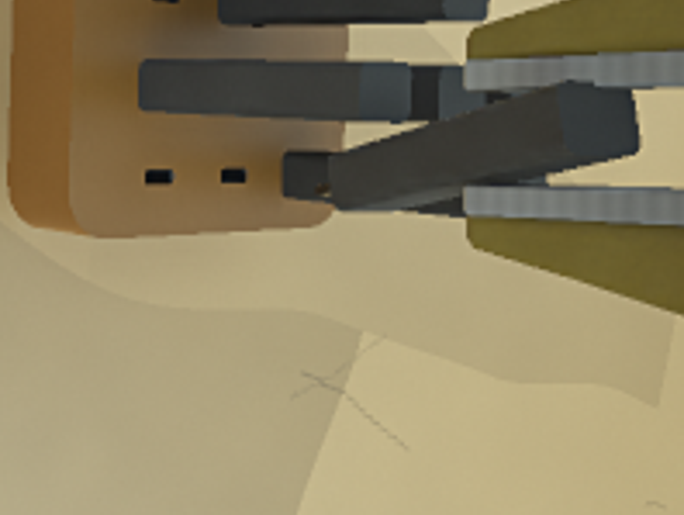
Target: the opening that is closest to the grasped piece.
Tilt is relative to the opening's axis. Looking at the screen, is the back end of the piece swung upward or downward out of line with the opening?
upward
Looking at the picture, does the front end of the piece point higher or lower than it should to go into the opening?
lower
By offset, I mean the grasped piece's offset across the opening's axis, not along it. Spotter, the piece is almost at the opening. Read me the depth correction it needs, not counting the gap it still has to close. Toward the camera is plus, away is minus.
+3.3 mm
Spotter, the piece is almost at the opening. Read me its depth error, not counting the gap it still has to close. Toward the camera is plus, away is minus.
-3.3 mm
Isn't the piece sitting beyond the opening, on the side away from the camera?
Yes
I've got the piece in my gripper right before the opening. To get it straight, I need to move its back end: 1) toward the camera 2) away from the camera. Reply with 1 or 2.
2
